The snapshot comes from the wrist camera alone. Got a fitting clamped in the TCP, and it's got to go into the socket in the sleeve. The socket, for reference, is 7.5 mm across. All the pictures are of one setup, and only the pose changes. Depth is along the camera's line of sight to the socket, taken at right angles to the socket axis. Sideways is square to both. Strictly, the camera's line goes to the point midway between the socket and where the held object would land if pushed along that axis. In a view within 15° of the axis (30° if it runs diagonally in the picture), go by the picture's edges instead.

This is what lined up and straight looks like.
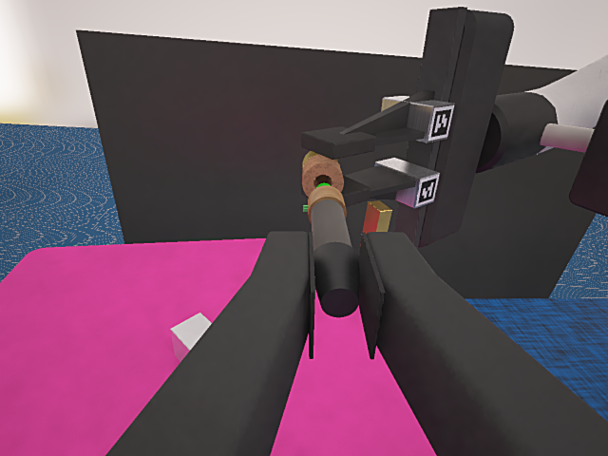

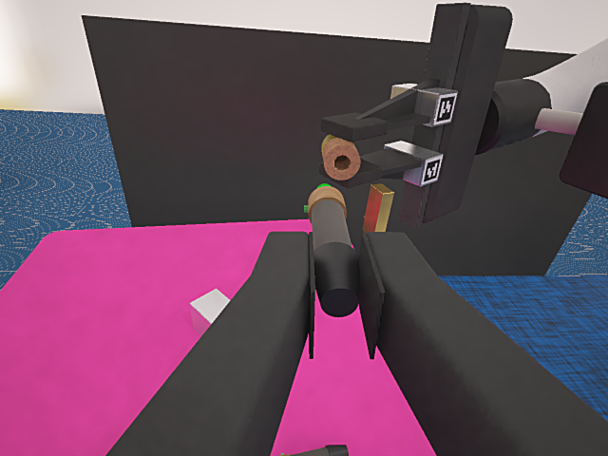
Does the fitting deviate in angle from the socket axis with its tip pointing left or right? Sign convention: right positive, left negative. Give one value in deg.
0

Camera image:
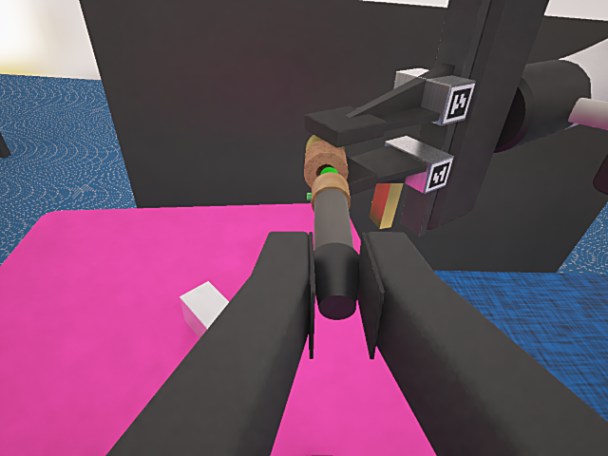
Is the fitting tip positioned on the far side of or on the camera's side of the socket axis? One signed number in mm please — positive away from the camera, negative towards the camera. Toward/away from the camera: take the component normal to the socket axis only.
-0.7
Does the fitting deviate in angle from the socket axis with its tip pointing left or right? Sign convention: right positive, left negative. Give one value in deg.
0

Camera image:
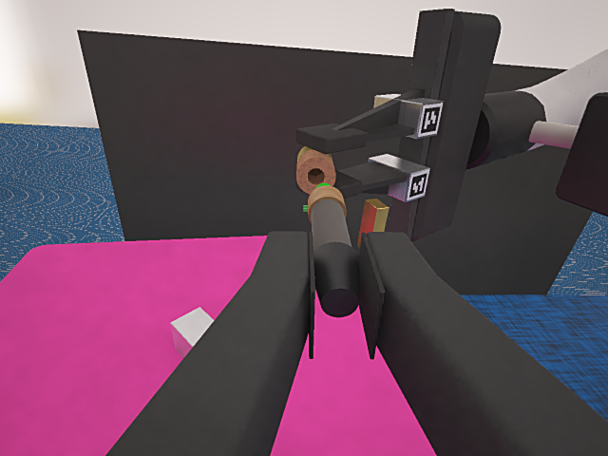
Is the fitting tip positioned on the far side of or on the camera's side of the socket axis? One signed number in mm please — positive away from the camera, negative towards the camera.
0.4
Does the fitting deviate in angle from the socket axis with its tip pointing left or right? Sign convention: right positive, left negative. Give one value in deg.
0

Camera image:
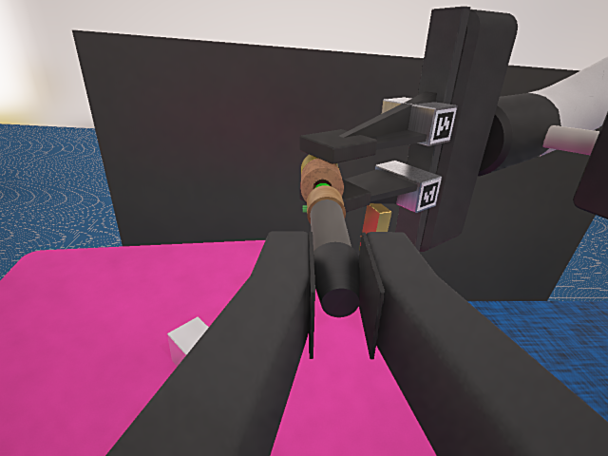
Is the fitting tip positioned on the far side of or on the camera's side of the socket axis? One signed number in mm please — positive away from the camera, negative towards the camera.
-0.2
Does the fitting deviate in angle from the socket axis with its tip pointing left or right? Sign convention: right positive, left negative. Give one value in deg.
0

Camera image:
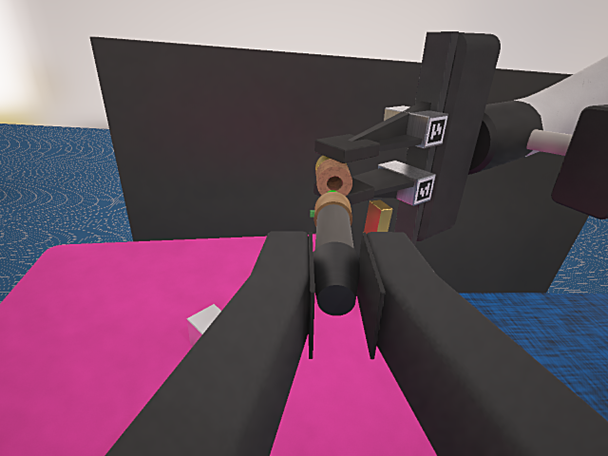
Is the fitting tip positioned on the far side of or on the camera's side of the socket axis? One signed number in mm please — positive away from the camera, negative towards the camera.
-6.2
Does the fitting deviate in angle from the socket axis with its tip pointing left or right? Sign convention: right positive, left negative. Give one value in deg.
3

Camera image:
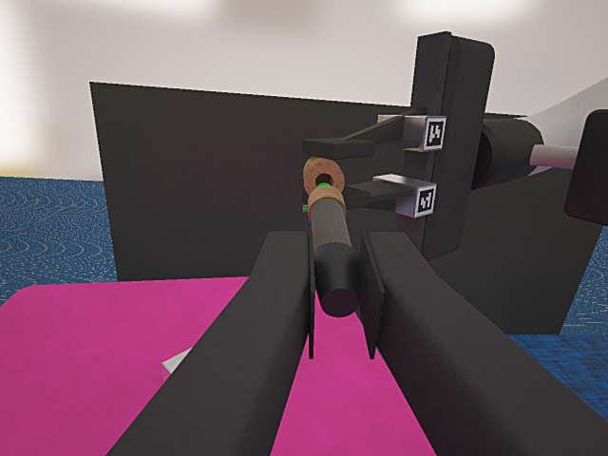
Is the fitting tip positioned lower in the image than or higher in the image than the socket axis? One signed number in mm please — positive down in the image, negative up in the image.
0.9
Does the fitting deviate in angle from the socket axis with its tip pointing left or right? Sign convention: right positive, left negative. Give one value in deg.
1

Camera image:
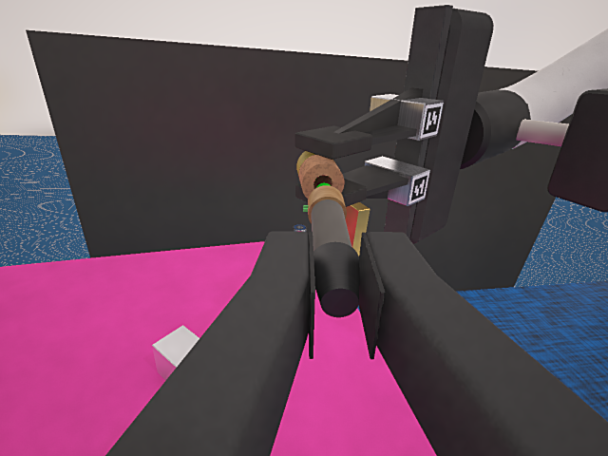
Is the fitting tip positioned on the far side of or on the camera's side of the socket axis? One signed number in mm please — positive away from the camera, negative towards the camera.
1.2
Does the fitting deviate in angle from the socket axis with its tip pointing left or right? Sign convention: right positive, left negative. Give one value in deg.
6
